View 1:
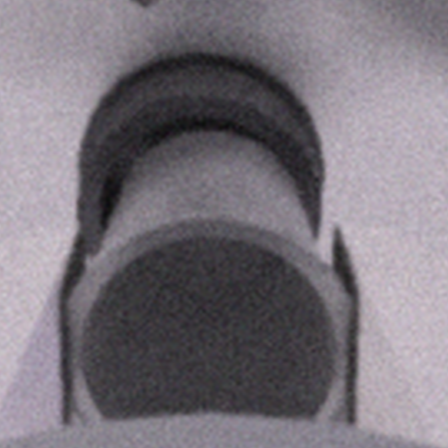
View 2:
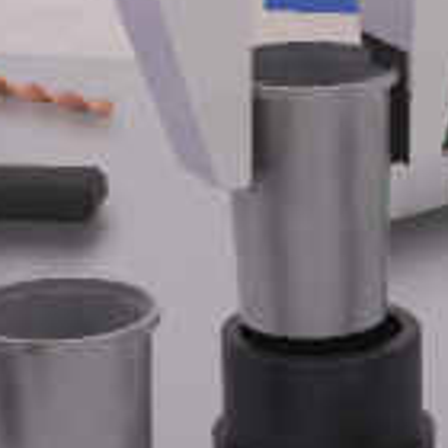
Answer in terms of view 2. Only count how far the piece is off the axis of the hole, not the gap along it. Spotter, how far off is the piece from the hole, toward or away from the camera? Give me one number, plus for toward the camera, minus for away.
+0.8 mm

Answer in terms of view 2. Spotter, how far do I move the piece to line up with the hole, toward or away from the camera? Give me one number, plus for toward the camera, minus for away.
-0.8 mm

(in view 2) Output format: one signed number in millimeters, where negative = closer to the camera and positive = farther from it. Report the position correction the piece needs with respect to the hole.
0.8

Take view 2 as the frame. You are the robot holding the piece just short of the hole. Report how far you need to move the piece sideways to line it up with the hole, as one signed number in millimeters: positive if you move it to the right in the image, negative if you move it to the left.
+1.1 mm
